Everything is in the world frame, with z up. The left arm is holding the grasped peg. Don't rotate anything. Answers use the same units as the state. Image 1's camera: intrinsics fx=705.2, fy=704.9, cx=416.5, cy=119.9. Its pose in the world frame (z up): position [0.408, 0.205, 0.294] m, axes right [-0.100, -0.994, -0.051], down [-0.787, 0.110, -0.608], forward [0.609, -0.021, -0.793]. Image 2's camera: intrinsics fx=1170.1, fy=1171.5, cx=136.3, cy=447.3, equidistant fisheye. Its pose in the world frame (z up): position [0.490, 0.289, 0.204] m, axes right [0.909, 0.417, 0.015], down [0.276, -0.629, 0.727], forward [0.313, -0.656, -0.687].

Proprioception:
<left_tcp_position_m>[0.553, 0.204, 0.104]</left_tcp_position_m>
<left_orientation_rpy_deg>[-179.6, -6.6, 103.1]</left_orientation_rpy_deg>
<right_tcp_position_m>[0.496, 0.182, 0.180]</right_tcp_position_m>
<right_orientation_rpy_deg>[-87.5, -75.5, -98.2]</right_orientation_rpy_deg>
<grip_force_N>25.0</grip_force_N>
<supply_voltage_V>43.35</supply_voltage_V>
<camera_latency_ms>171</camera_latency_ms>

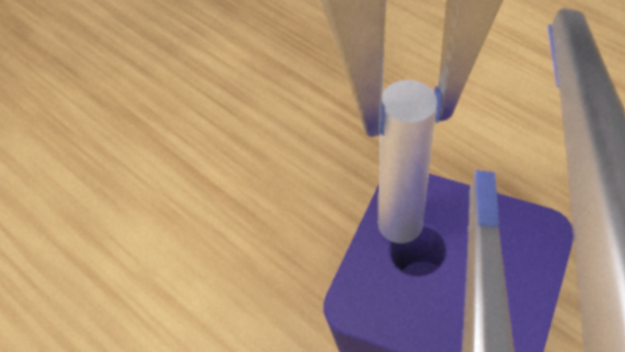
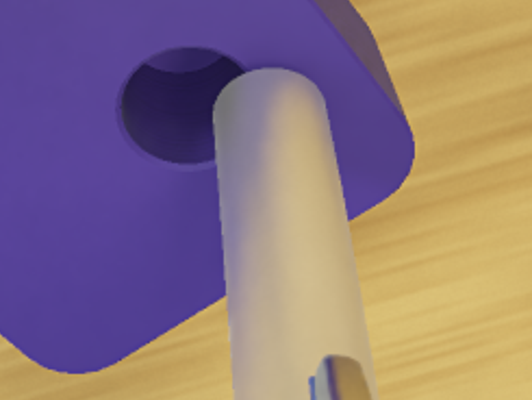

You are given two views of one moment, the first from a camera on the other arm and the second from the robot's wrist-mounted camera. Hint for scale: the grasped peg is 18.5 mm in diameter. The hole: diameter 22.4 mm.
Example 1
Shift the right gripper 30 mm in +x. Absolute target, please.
[0.526, 0.182, 0.180]
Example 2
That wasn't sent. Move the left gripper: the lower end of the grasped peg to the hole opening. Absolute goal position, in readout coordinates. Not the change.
[0.542, 0.198, 0.102]
